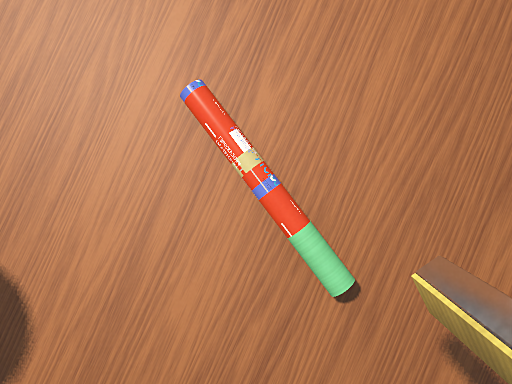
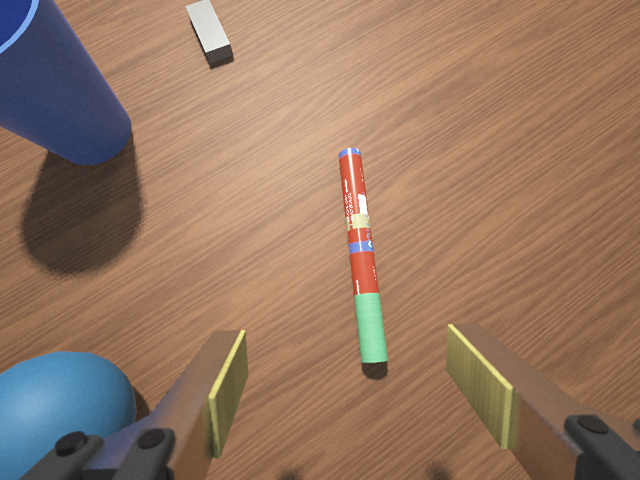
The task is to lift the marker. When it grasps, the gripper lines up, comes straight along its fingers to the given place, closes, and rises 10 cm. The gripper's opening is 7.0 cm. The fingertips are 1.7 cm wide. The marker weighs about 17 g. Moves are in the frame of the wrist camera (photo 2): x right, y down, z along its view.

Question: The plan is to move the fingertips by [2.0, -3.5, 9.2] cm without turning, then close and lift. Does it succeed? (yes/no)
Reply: no

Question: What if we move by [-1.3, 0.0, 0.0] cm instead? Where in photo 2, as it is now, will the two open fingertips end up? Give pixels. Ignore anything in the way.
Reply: [210, 352] and [409, 347]

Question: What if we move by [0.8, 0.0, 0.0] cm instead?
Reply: [270, 352] and [469, 347]

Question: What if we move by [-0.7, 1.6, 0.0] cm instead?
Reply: [227, 397] and [427, 391]

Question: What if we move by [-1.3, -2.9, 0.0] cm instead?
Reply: [209, 271] and [408, 266]

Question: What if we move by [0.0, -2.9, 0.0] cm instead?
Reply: [247, 269] and [446, 264]

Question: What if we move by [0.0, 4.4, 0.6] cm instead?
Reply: [250, 466] and [440, 459]

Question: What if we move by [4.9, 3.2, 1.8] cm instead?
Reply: [379, 415] and [550, 410]
